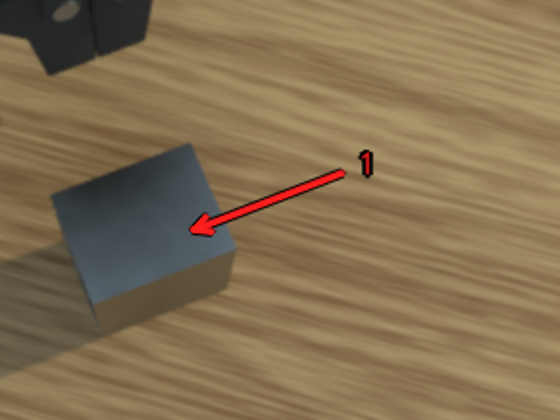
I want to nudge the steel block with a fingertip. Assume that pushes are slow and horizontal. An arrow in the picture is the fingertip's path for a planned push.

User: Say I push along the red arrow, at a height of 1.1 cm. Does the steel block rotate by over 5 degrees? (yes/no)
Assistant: no
